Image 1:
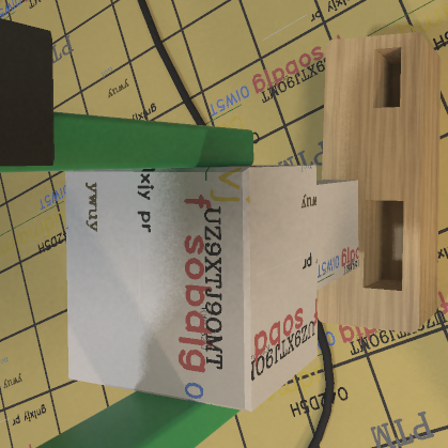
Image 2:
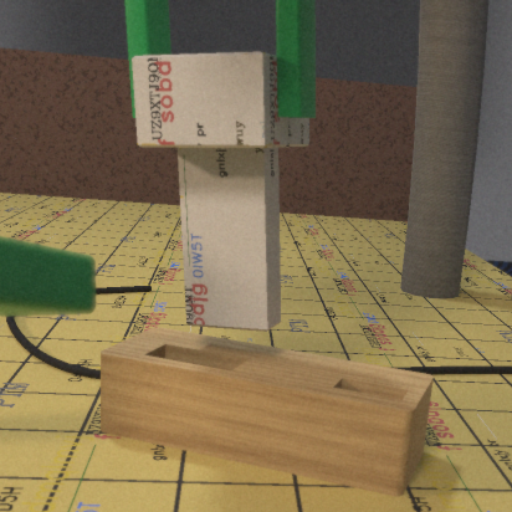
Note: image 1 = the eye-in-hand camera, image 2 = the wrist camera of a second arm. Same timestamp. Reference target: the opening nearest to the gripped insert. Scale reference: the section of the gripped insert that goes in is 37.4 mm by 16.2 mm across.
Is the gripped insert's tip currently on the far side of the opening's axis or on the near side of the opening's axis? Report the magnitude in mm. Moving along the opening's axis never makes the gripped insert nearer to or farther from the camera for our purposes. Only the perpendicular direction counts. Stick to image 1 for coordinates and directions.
12.9 mm to the far side

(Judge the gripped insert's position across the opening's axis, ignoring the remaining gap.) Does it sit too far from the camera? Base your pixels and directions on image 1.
Yes.

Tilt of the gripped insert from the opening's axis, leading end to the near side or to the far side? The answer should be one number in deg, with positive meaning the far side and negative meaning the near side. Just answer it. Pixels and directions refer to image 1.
-1

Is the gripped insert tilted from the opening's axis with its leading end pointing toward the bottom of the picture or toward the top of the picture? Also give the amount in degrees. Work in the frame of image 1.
5° up
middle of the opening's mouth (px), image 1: (383, 244)
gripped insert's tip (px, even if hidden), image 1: (342, 222)
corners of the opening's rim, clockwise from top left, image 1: (365, 200), (403, 200), (402, 290), (363, 287)
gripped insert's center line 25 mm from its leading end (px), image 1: (315, 230)
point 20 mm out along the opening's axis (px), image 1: (367, 248)
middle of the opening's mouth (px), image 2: (197, 356)
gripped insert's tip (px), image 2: (234, 325)
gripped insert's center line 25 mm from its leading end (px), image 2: (232, 267)
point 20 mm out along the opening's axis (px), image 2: (198, 311)
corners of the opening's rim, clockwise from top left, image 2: (144, 354), (165, 344), (248, 359), (231, 371)
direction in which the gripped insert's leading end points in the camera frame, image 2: [0.00, 0.96, 0.29]
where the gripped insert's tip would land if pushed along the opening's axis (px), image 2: (232, 351)
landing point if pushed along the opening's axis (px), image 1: (352, 221)
